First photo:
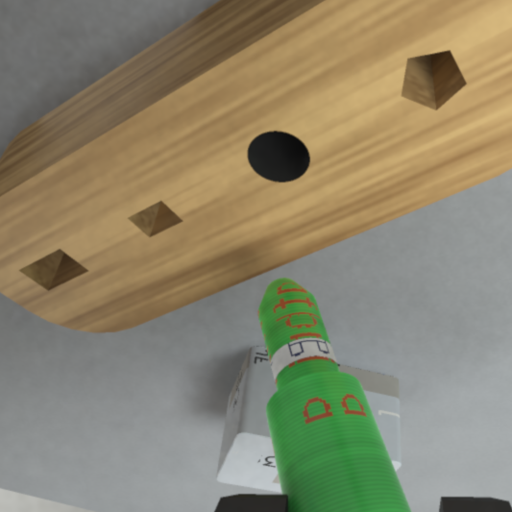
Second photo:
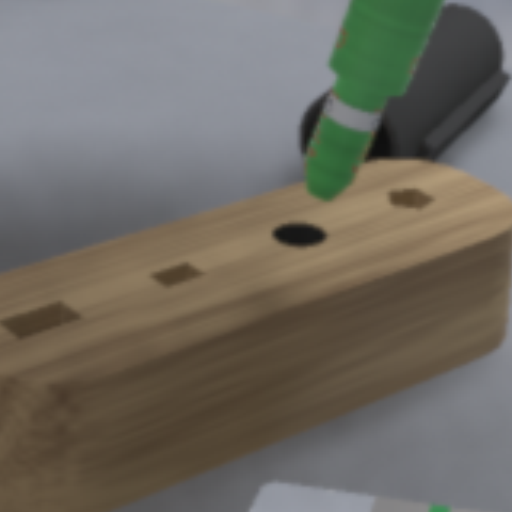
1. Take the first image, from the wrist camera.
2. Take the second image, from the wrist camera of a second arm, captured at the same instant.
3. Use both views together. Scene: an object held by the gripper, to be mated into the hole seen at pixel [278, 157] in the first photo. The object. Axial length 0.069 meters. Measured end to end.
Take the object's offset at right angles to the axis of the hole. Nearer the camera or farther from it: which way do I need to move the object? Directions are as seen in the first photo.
Nearer the camera.
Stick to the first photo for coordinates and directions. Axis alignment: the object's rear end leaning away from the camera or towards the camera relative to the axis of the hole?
Towards
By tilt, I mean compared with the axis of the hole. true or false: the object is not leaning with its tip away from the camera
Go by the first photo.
false
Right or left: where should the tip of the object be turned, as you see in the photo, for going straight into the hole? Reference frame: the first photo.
right
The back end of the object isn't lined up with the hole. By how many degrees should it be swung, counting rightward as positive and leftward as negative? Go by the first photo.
-17°
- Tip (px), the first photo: (281, 288)
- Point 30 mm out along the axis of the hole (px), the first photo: (248, 365)
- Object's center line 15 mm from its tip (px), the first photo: (311, 388)
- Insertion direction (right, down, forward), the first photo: [0.02, -0.78, 0.62]
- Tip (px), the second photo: (320, 194)
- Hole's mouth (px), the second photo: (299, 234)
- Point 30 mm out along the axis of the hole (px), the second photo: (313, 22)
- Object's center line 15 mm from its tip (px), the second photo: (361, 88)
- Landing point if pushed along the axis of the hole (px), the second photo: (314, 273)
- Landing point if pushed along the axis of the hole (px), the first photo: (288, 226)
